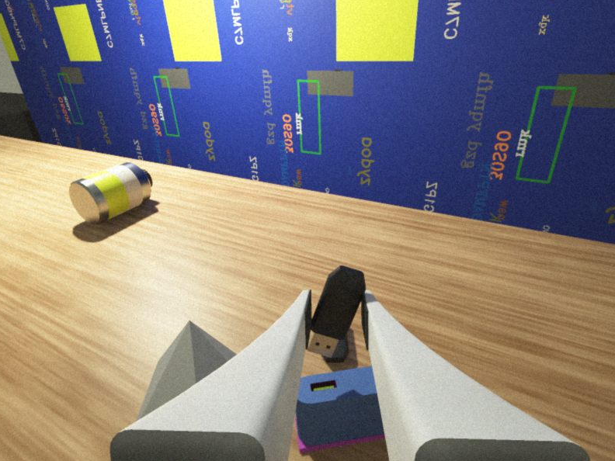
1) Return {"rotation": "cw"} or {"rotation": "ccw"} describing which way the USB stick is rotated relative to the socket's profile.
{"rotation": "cw"}
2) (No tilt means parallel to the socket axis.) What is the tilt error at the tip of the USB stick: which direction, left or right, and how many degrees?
Left, 20°
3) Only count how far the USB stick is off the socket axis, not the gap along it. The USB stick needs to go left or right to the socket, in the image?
Right
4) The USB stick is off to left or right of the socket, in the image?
Left
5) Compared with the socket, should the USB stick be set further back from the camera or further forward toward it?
Further forward
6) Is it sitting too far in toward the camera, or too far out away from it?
Too far out away from it
